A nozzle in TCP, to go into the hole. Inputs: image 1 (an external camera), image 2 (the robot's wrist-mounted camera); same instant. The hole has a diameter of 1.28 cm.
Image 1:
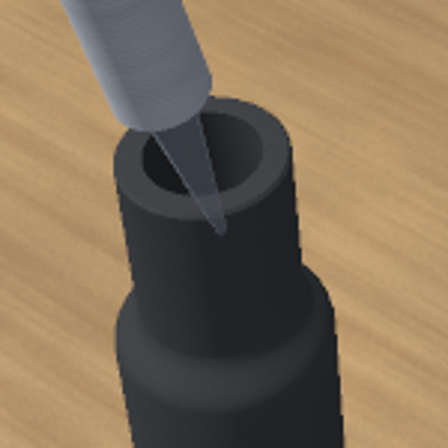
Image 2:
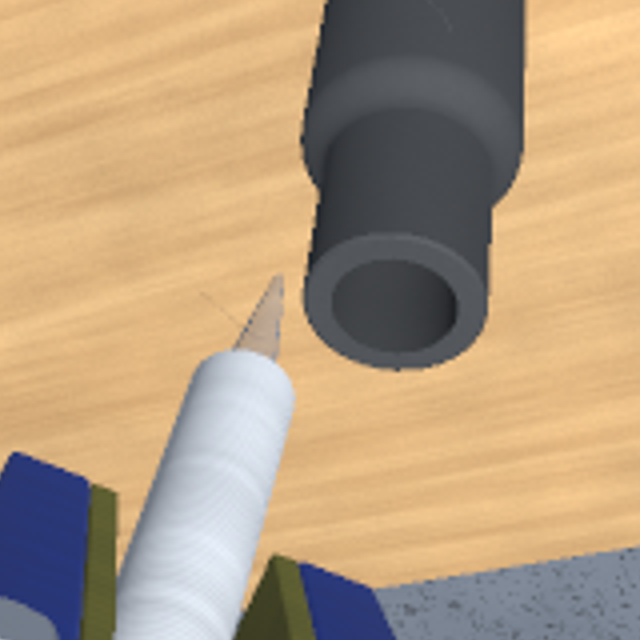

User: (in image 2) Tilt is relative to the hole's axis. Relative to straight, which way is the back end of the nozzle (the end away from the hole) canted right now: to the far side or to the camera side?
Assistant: Camera side
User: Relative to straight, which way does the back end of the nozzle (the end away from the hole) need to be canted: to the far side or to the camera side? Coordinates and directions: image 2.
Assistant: Far side
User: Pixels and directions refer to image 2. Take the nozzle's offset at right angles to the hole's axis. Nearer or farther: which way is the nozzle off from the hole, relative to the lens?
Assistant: Nearer
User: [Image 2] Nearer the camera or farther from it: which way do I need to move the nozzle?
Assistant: Farther from it.
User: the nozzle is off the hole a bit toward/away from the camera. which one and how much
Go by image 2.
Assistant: toward, 1.9 mm
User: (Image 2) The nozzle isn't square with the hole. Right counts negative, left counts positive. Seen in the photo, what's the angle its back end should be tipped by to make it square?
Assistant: -3°
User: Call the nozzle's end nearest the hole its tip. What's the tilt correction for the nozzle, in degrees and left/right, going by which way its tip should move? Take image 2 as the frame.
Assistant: 3° left
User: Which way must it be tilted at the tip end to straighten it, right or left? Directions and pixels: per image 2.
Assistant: left
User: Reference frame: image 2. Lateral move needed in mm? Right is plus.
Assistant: 11.8 mm
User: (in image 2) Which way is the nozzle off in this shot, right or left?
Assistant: It's off to the left.
